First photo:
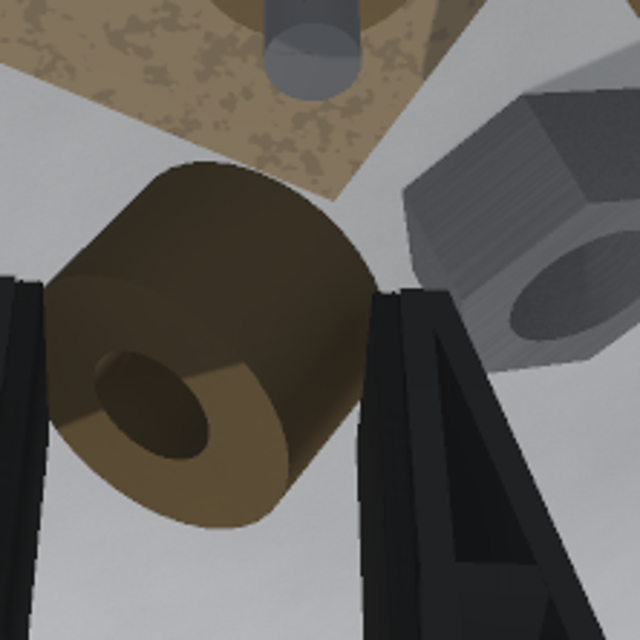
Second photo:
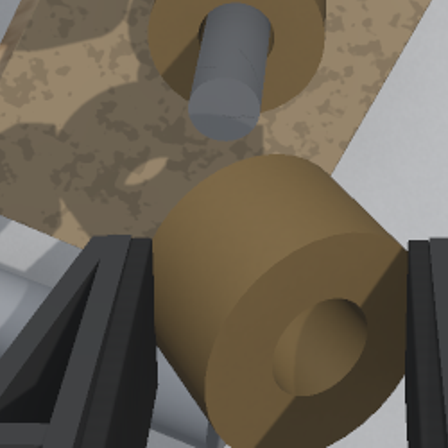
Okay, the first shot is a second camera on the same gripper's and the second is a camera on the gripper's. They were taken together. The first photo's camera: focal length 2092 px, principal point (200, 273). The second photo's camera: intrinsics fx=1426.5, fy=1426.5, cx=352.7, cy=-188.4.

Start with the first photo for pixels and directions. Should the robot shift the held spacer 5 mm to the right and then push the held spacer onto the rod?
Not yet. Tilt the held spacer's tail end 30.7° to the right and 2.1° further from the camera, pivoting on its leading end. Then make that move, and slide it straight on.
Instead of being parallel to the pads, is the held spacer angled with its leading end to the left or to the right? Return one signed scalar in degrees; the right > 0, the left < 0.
30.8
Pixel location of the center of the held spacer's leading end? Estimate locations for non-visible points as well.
(258, 286)
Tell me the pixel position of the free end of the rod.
(312, 62)
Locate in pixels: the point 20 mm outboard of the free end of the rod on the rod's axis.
(316, 217)
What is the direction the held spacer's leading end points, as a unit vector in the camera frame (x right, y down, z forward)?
[0.53, -0.57, 0.63]
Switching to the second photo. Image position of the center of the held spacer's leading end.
(245, 258)
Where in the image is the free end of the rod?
(224, 109)
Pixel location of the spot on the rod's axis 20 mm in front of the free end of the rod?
(207, 208)
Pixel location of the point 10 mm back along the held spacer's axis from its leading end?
(294, 316)
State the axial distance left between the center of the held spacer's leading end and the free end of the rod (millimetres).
28 mm
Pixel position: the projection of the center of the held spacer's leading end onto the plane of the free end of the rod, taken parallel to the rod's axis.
(263, 111)
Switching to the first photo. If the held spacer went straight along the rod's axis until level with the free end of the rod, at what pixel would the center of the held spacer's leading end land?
(259, 59)
